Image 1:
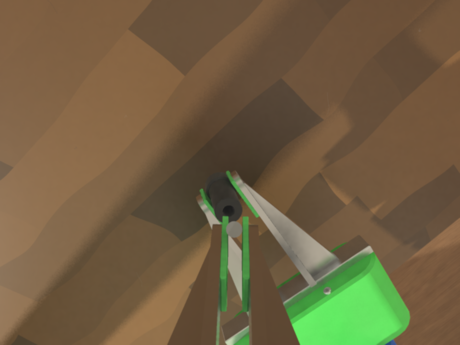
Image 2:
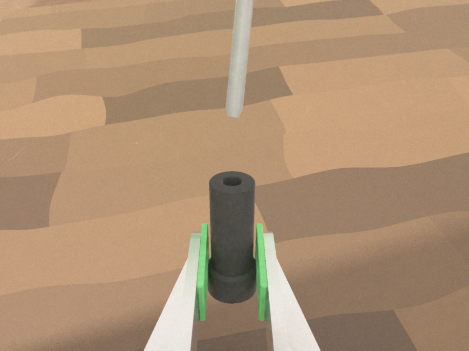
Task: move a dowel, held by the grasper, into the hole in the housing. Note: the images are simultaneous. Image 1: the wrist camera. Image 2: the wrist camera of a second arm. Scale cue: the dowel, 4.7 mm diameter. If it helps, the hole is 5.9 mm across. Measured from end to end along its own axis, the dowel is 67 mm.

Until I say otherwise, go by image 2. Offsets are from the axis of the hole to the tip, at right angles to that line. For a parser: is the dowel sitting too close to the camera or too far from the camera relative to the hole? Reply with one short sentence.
It is too close to the camera.

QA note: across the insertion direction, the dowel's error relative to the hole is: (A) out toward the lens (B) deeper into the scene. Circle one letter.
A

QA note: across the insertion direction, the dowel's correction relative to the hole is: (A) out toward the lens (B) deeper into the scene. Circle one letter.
B

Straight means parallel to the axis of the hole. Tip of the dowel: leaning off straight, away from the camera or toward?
Toward

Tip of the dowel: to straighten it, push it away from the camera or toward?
Away

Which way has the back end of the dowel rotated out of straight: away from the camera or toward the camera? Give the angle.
Away from the camera, 25°

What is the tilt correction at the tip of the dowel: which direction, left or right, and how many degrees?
Right, 6°

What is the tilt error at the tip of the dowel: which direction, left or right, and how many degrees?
Left, 6°

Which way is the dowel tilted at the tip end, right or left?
Left
